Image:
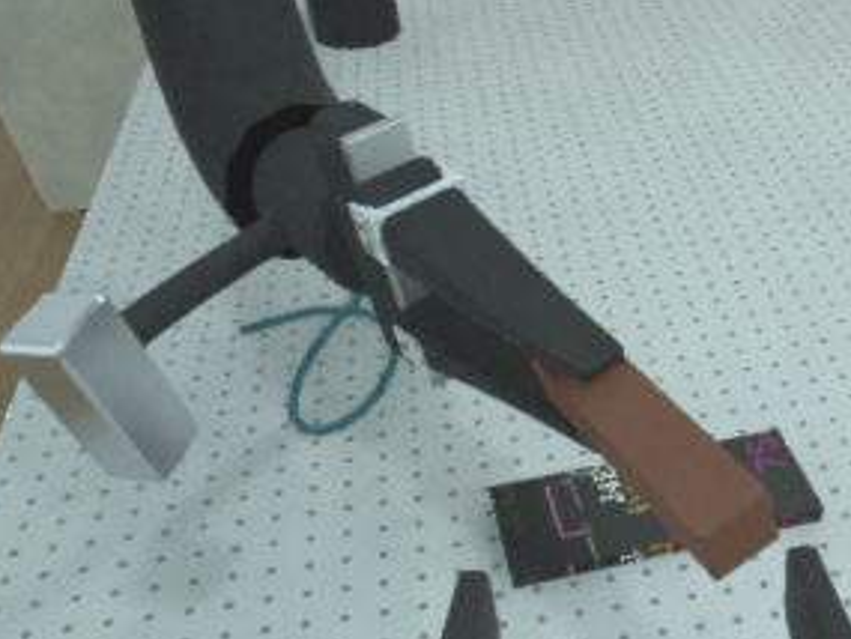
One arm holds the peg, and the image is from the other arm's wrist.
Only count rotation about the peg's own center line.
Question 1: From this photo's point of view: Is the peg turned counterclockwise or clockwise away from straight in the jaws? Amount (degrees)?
10° counterclockwise
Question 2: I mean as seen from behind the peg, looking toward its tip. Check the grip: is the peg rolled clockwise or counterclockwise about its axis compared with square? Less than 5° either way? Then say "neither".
clockwise
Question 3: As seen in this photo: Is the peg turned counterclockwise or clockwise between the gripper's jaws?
counterclockwise
